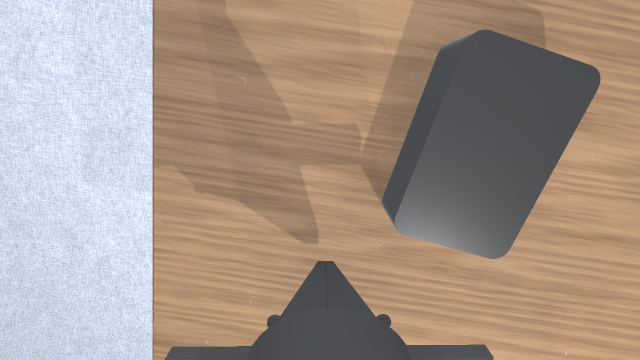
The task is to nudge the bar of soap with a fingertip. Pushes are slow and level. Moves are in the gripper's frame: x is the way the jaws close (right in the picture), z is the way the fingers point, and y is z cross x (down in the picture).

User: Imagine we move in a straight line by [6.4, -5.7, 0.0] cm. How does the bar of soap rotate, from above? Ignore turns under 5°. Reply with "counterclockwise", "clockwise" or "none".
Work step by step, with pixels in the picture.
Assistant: The push goes from [325, 267] to [454, 166].
In the picture, it goes mostly right.
The center of mass is at [473, 151].
The push's line passes through the center of mass.
Pushing right, through the center of mass, slides it with almost no turn.
Answer: none

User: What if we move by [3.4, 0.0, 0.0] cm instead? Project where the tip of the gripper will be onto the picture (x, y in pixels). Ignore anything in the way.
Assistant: [387, 266]
